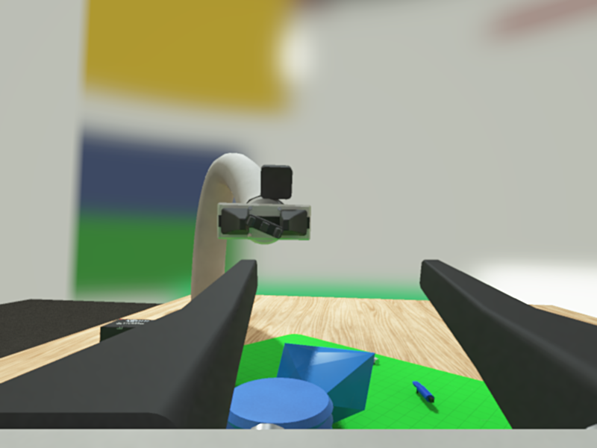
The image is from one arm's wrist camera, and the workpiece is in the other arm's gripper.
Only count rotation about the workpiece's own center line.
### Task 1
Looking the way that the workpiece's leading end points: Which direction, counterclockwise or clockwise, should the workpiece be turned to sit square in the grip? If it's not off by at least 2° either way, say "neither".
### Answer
clockwise

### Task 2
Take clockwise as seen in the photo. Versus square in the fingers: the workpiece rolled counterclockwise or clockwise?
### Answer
clockwise
